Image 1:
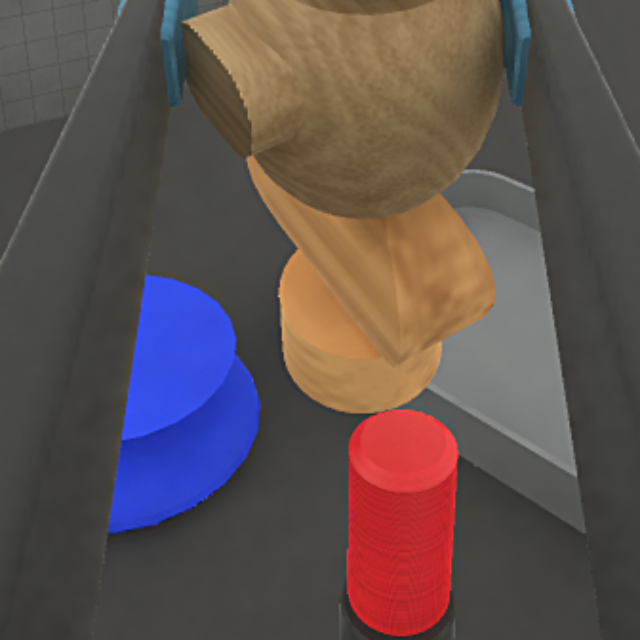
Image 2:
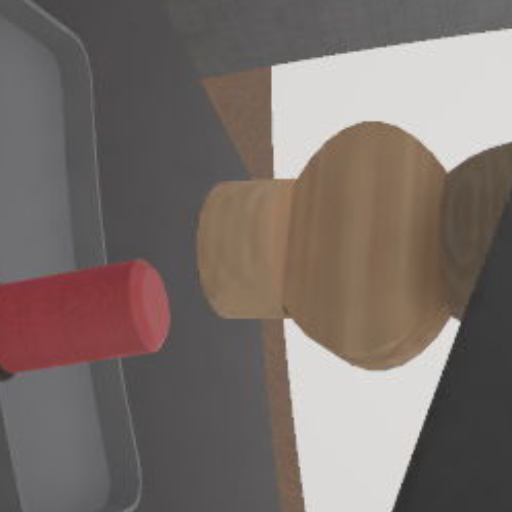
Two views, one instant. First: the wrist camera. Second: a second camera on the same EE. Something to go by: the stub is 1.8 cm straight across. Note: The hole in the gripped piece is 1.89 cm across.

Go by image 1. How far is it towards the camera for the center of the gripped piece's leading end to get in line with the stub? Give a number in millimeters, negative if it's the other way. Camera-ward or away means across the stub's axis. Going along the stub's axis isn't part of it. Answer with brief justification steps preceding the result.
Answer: Image 1: leading end at (362, 344), stub at (403, 440)
Image 2: leading end at (226, 250), stub at (156, 304)
Let g be the gap along the axis, d the offset away from image 1's camera, and s the offset to the right in image 1
s ≈ -7.0 mm
In image 1 it looks 14.1 mm out along the axis: 0.71 g + 0.7 d + 0.02 s = 14.1
In image 2 it looks 15.0 mm out along the axis: 0.94 g + 0.29 d + 0.21 s = 15.0
Solving: g = 16.4 mm, d = 3.7 mm
Answer: 3.7
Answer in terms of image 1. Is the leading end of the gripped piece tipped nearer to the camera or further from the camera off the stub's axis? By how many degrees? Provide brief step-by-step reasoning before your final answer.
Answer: If it were straight, the gripped piece would be seen about 49° from end-on
It's seen about 36° from end-on
Its back end leans 49 - 36 = 13° nearer to the camera, so its leading end points further from the camera
Answer: Further, 13°
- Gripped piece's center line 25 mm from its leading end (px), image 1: (362, 240)
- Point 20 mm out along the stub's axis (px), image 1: (406, 344)
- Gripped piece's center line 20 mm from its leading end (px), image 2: (324, 247)
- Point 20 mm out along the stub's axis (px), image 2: (252, 288)
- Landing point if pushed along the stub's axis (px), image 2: (148, 263)
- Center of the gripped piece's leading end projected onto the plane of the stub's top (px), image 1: (361, 422)
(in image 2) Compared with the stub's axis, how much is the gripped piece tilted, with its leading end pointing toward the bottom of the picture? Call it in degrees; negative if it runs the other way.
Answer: -8
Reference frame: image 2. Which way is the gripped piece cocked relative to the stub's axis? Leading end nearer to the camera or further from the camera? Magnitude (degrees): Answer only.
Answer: Further, 11°
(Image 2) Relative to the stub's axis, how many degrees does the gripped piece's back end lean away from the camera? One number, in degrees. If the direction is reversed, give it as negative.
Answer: -11
